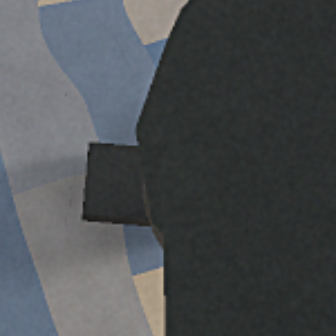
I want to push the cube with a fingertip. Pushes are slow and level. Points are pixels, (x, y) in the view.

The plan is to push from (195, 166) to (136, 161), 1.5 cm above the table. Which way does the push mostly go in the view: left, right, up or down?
left

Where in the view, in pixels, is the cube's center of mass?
(120, 185)

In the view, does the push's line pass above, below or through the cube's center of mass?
Above it

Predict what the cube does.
It slides, and turns counterclockwise by about 20° (seen from above).
